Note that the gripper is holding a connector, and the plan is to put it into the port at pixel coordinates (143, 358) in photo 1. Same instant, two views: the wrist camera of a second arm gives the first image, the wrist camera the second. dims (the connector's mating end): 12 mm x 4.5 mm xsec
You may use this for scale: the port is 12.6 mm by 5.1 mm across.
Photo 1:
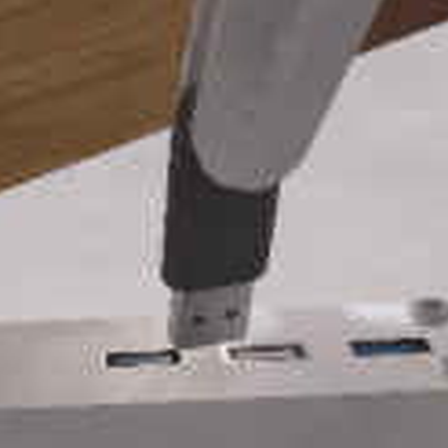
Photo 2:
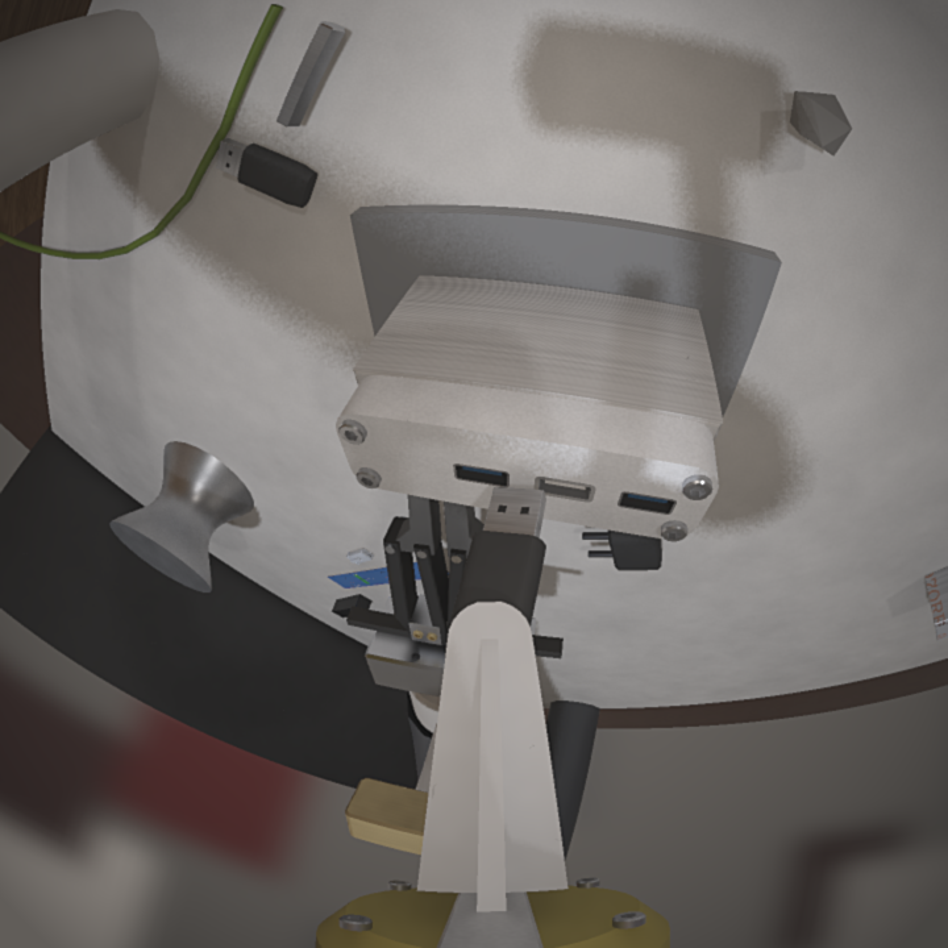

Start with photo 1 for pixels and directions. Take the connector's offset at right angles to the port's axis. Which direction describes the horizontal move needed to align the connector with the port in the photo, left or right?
Left
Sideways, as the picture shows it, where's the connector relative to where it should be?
Too far right
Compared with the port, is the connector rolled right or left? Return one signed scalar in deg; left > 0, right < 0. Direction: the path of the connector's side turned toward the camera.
-12
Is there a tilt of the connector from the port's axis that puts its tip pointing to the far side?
yes
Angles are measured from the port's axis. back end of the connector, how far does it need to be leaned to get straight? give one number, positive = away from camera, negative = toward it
+8°
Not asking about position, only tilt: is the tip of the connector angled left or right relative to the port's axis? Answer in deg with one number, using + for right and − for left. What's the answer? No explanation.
-1
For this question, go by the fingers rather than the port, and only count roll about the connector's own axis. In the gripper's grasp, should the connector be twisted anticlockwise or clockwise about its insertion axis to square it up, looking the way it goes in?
Clockwise
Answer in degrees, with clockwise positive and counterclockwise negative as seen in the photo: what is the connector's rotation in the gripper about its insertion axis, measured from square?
-12°
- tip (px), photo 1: (206, 338)
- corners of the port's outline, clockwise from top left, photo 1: (104, 352), (179, 349), (183, 364), (106, 367)
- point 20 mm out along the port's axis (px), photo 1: (148, 243)
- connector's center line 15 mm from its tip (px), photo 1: (215, 258)
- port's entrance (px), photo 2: (481, 475)
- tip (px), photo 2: (520, 492)
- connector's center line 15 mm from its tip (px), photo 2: (507, 551)
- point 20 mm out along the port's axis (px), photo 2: (459, 546)
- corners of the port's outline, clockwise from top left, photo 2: (455, 464), (507, 473), (507, 486), (456, 477)
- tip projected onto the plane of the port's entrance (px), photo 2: (522, 482)
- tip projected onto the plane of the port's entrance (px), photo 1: (204, 355)
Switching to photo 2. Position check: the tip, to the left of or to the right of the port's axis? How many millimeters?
right, 9.9 mm
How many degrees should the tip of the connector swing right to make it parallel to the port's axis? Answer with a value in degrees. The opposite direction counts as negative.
1
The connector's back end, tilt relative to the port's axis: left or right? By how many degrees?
right, 1 degree
